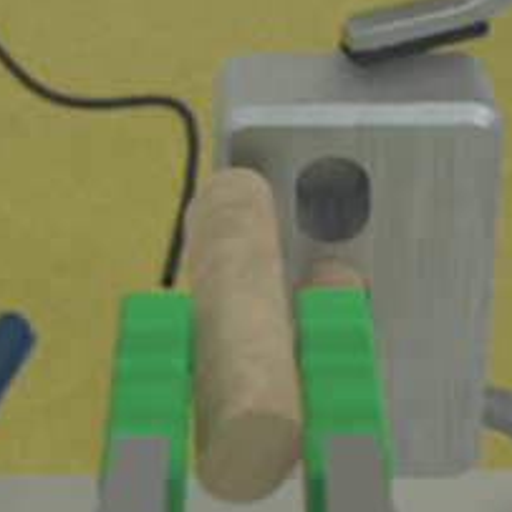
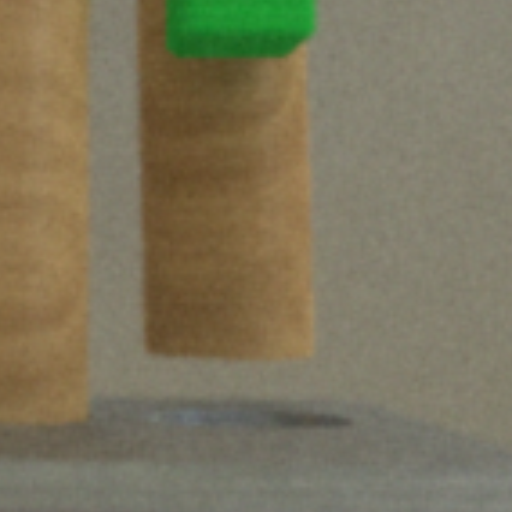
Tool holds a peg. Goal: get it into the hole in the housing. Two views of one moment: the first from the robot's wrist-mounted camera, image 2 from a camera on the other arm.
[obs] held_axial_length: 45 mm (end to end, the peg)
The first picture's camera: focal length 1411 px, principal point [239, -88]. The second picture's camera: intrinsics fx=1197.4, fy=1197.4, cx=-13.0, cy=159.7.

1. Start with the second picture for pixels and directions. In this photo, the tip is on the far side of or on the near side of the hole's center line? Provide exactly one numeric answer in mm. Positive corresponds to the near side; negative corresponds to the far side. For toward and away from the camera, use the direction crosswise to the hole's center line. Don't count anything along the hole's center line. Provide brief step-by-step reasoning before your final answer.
The second picture: tip at [227, 351], hole at [244, 418]
The first picture: tip at [227, 208], hole at [332, 200]
Let g be the gap along the axis, d the offset away from the second picture's camera, and s the offset to the right in the second picture
s ≈ -1.2 mm
In the second picture it looks 5.1 mm out along the axis: 0.99 g + 0.1 d = 5.1
In the first picture it looks -14.2 mm across the axis (right is positive): -0.96 d + 0.28 s = -14.2
Solving: g = 3.7 mm, d = 14.4 mm
So: -14.4

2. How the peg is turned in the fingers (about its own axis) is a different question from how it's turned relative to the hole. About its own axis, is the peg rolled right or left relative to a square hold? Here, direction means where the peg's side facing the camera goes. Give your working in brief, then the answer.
Across its tip, its midline runs from [150, 348] to [310, 355]
Square in the fingers, that would run from [143, 352] to [311, 350]
So it's rolled about 31° left
So: left

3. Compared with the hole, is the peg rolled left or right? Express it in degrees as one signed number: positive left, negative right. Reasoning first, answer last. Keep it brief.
Across its tip, its midline runs from [150, 348] to [310, 355]
Matched to the hole, that would run from [143, 352] to [311, 350]
So it's rolled about 31° left
So: 31

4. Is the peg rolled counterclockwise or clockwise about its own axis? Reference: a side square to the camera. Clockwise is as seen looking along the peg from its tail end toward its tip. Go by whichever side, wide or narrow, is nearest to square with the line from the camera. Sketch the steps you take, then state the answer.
Across its tip, its midline runs from [150, 348] to [310, 355]
Square to the camera, that would run from [142, 351] to [313, 352]
So it's rolled about 21° clockwise
So: clockwise

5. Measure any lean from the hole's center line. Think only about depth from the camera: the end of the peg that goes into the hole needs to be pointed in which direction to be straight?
Toward the camera

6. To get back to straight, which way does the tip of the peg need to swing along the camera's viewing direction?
Toward the camera
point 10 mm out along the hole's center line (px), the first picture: [337, 243]
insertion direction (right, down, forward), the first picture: [-0.01, -0.37, 0.93]
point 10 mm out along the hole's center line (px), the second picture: [242, 269]
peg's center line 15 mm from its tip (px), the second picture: [222, 163]
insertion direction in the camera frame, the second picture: [-0.01, 0.99, -0.10]
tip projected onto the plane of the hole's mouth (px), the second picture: [227, 398]
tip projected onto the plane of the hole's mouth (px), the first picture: [227, 193]

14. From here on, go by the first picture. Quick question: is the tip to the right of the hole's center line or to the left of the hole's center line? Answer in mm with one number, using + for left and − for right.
14.3

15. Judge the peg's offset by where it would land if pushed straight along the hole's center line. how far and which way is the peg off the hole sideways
14.3 mm left

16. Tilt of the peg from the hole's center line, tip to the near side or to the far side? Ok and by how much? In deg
2 degrees to the near side

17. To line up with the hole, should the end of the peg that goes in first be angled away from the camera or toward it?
away
